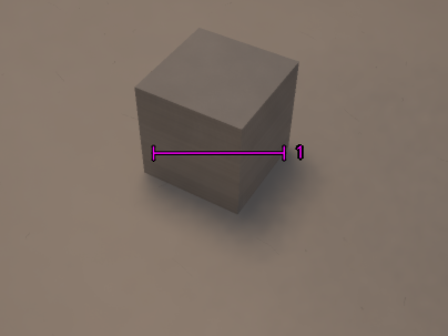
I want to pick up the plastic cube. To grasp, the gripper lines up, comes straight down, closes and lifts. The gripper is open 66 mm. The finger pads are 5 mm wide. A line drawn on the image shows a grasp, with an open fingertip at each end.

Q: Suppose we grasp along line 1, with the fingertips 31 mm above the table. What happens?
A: It slips out as the fingers close.
